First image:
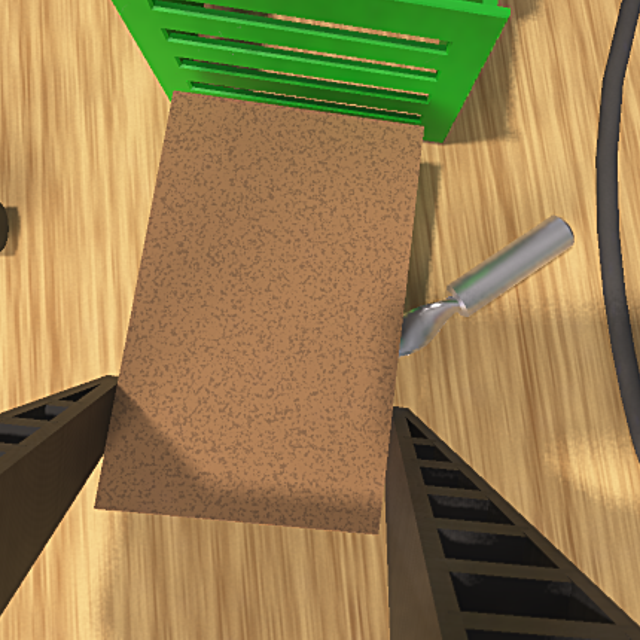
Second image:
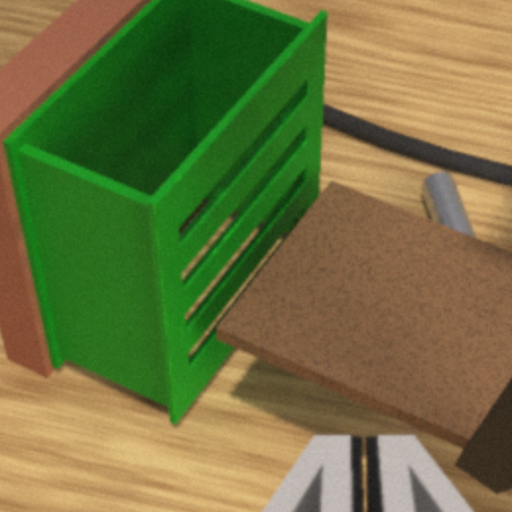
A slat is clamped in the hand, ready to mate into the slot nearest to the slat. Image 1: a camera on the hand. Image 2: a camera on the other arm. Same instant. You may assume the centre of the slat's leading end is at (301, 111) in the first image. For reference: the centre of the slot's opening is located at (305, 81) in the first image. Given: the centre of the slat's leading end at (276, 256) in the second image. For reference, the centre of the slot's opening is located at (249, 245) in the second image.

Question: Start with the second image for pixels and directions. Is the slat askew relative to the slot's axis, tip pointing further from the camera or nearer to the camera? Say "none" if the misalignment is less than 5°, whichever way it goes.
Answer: none

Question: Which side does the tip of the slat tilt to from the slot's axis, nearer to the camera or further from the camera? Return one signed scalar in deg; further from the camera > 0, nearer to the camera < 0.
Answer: 0
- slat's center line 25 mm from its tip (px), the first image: (286, 208)
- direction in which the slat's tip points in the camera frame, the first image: [0.11, -0.97, 0.21]
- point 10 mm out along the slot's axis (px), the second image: (282, 258)
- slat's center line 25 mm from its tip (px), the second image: (360, 291)
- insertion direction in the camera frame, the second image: [-0.88, -0.40, 0.24]
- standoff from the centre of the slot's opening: 8.2 mm
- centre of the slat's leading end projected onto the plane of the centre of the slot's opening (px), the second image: (249, 244)
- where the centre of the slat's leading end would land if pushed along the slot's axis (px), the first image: (305, 81)
